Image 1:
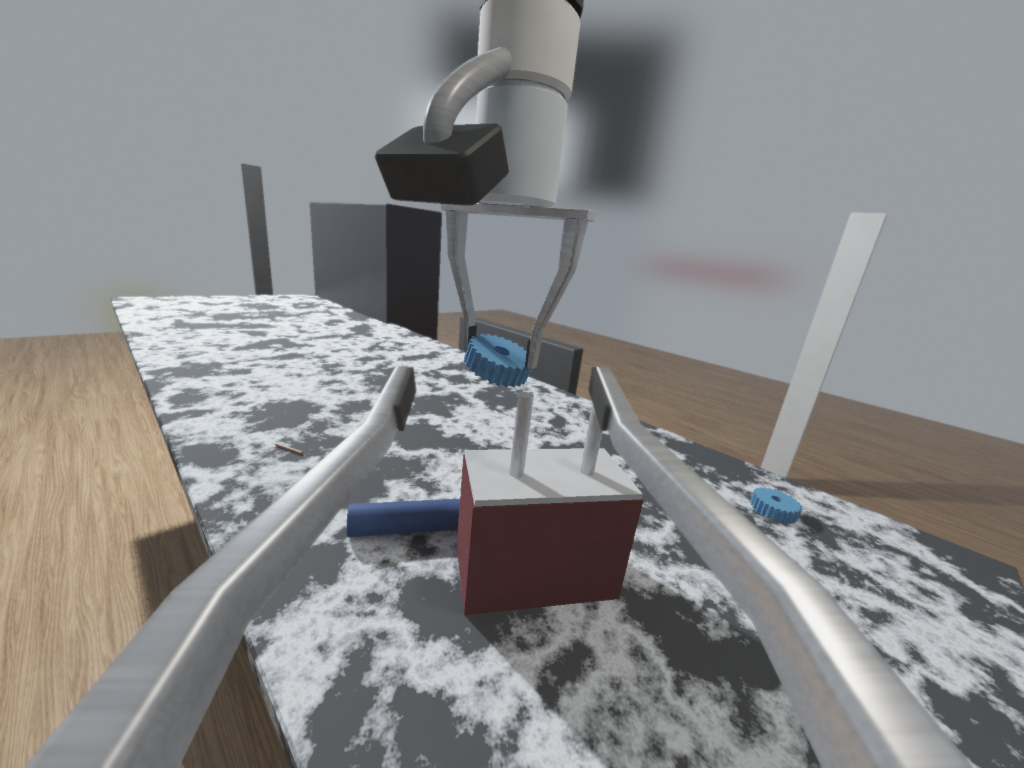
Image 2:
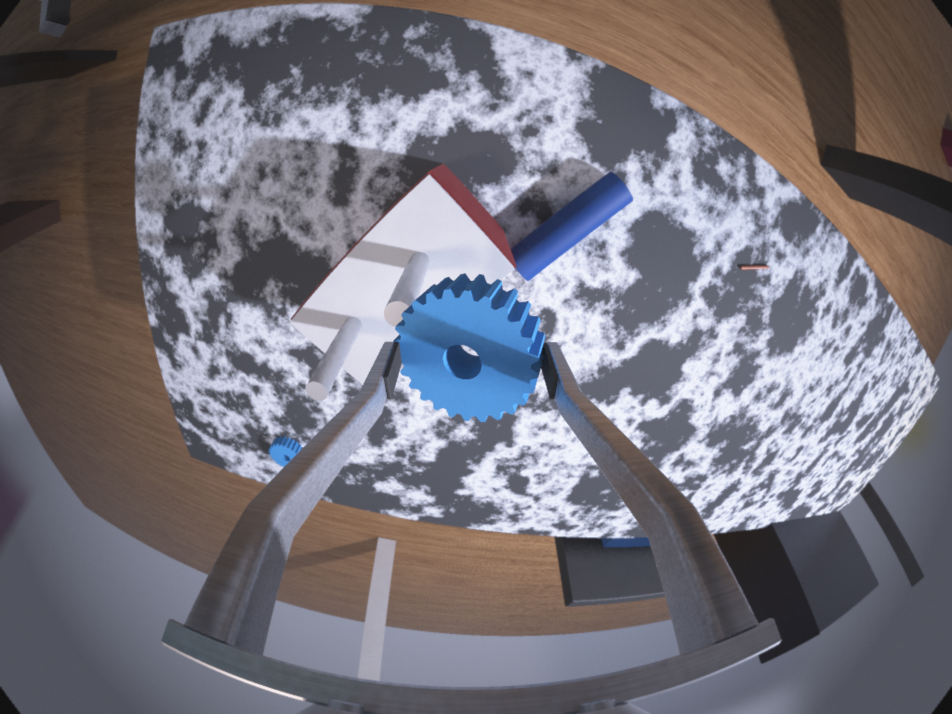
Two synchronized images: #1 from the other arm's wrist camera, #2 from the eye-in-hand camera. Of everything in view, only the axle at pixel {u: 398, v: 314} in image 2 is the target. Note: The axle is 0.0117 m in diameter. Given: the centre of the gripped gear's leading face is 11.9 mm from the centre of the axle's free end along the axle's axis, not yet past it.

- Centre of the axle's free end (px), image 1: (526, 394)
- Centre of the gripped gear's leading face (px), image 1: (495, 368)
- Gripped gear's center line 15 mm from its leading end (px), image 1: (501, 351)
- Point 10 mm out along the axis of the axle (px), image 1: (527, 382)
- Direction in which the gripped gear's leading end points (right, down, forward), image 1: [-0.34, 0.82, 0.46]
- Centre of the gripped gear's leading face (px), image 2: (475, 340)
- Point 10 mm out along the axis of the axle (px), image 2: (393, 326)
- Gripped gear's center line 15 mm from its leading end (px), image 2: (463, 361)
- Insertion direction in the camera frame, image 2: [-0.01, -0.55, 0.84]
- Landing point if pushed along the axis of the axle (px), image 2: (475, 324)
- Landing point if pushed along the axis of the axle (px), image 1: (494, 383)

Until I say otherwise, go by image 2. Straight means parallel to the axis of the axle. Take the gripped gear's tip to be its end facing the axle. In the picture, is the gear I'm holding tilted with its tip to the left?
No

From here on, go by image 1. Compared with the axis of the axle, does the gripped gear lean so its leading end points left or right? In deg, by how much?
Left, 15°

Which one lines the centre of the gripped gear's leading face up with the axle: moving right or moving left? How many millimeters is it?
Right, 25.0 mm

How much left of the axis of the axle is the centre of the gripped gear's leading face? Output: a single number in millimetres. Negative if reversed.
25.0
